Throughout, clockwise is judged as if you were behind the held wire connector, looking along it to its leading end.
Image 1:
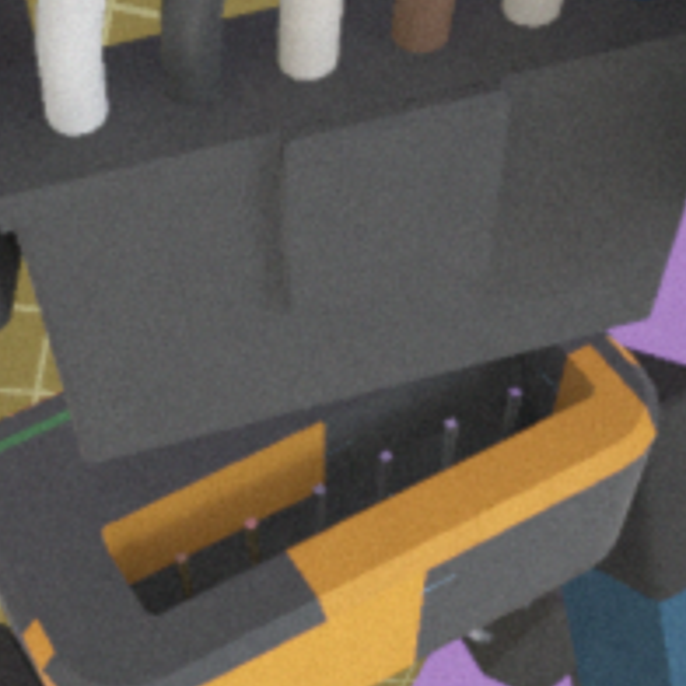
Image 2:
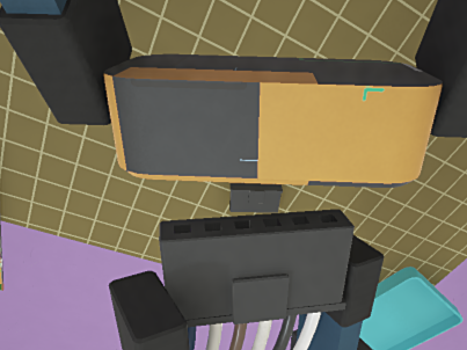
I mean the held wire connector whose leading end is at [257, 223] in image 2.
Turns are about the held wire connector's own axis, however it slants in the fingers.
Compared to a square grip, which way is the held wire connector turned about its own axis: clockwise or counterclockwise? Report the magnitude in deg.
Counterclockwise, 19°
